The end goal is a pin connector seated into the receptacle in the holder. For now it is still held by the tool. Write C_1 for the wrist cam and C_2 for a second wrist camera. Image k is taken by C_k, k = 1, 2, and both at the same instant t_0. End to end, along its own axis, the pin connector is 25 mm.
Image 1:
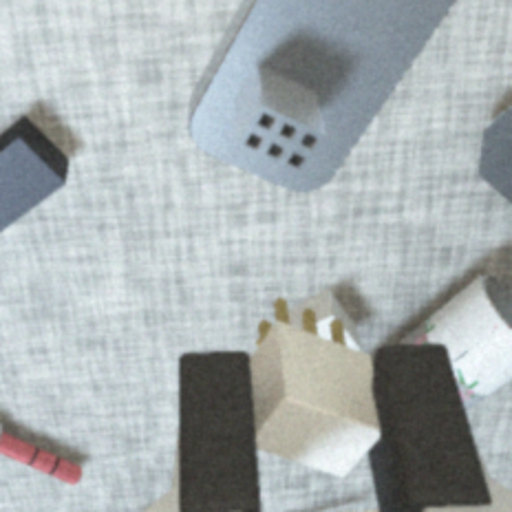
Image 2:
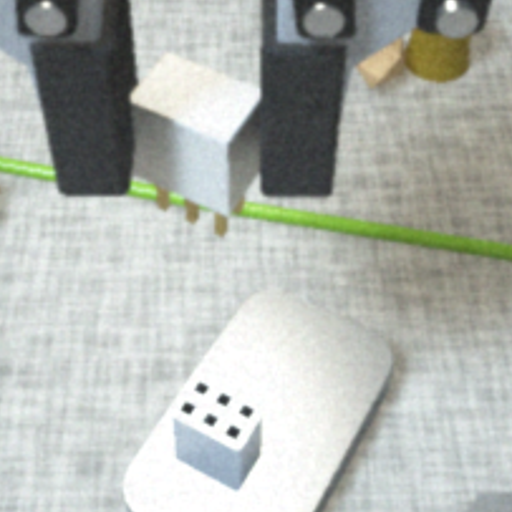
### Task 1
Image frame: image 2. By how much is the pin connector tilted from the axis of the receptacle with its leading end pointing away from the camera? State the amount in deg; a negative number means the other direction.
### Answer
1

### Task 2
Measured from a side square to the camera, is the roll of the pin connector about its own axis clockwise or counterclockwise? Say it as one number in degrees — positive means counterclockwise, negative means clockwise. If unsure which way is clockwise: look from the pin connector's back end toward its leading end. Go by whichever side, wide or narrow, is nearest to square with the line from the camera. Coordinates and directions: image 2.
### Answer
-32

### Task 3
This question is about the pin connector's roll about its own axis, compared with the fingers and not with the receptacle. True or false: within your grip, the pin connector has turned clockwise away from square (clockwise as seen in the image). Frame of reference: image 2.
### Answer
True

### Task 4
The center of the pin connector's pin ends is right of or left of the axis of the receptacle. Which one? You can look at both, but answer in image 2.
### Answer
Left

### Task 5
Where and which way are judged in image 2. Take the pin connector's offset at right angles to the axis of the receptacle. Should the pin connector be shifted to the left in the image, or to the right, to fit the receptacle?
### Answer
It should be shifted to the right.
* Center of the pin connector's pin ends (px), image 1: [300, 323]
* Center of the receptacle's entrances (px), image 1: [281, 141]
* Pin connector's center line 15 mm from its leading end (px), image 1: [309, 389]
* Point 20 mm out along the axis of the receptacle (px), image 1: [290, 194]
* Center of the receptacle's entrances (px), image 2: [217, 409]
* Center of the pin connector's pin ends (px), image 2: [200, 208]
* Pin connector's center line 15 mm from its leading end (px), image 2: [197, 143]
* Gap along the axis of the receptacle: 60 mm
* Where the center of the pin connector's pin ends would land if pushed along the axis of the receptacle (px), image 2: [207, 404]
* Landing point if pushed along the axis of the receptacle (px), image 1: [272, 137]

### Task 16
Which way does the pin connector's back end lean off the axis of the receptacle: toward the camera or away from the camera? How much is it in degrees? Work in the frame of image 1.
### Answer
1° away

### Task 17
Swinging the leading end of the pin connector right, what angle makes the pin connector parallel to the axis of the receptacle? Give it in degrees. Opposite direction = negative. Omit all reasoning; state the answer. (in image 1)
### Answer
-1
